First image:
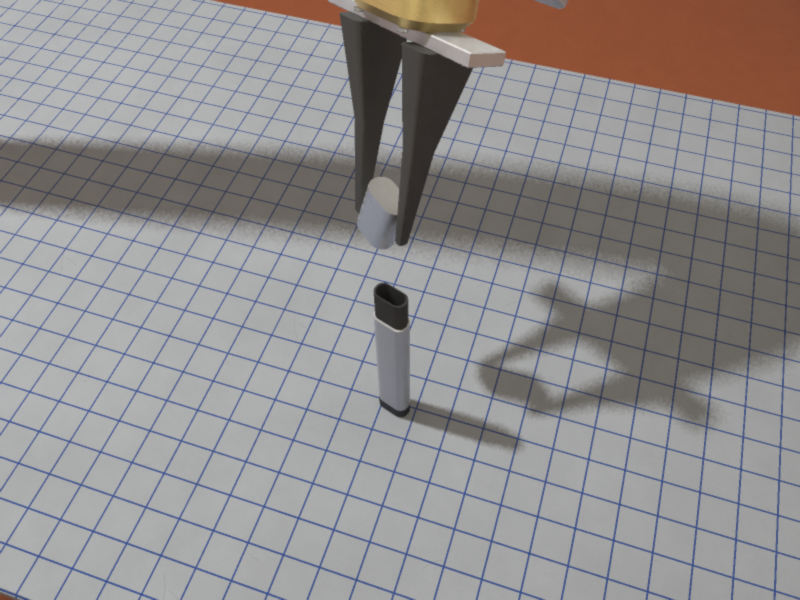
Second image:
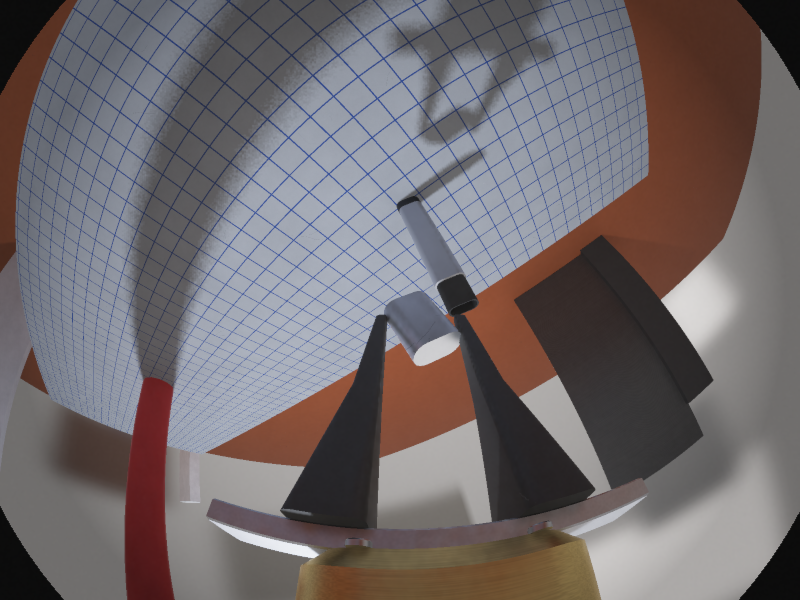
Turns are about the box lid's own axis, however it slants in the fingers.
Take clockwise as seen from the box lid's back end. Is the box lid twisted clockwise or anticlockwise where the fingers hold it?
Anticlockwise
